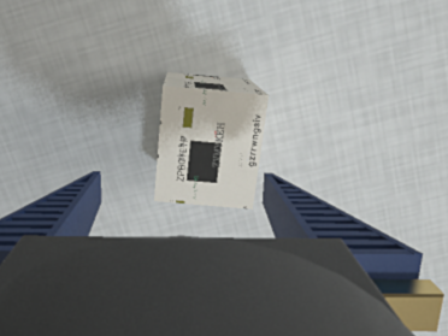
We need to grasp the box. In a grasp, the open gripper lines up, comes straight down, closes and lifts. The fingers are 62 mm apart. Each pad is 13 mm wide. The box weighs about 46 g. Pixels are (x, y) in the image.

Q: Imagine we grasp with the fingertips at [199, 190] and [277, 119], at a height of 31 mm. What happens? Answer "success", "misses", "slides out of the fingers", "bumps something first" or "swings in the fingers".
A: bumps something first
